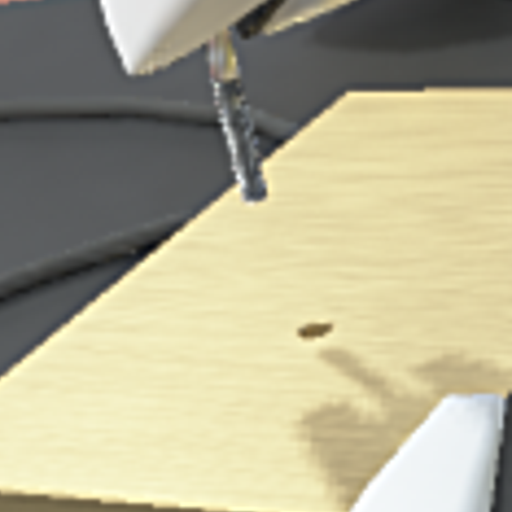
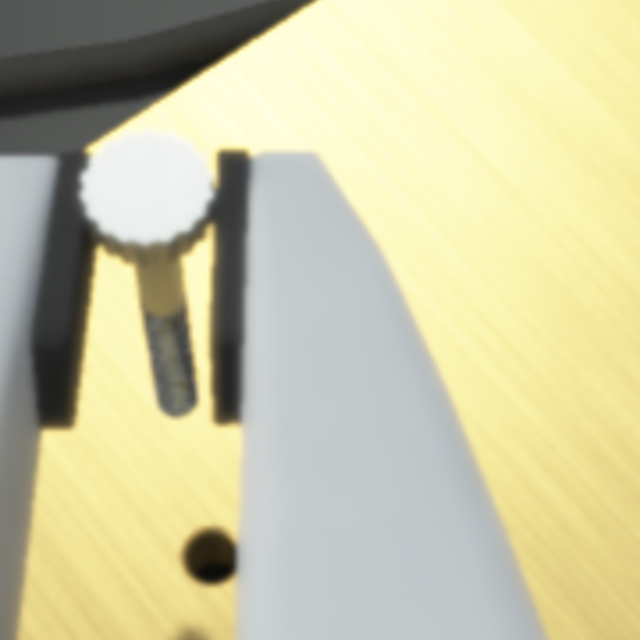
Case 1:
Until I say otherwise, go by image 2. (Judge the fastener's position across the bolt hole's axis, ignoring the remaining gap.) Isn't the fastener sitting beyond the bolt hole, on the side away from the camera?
Yes
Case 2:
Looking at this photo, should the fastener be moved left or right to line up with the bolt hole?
It should be moved right.
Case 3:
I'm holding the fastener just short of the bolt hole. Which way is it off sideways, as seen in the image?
Left.
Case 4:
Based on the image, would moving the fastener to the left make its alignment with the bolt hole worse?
Yes
